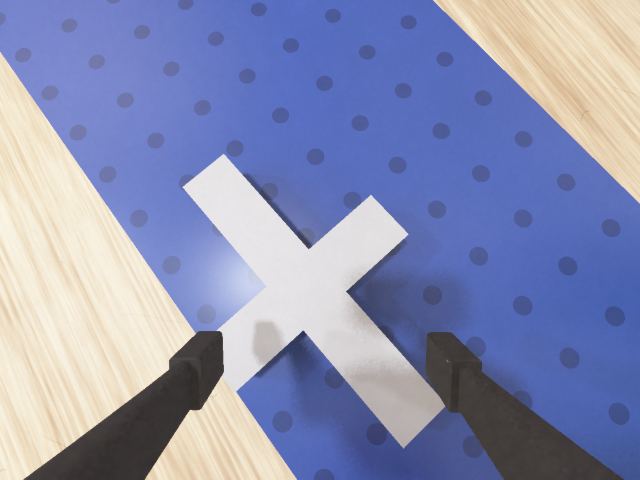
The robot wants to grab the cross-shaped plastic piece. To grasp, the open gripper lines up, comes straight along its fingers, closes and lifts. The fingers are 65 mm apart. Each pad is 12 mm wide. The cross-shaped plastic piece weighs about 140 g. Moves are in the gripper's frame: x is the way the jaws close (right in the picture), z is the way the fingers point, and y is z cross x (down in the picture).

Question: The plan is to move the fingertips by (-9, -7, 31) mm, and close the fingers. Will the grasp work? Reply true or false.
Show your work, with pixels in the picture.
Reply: Open fingertips: (226, 302) and (379, 302)
Their height above the table: 35 mm
Way in: clear.
Between the pads: nothing. They close 9 mm short of it.
Answer: false

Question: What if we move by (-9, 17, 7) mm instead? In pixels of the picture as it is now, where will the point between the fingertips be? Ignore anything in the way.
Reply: (299, 387)

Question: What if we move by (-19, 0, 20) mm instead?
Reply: (276, 328)
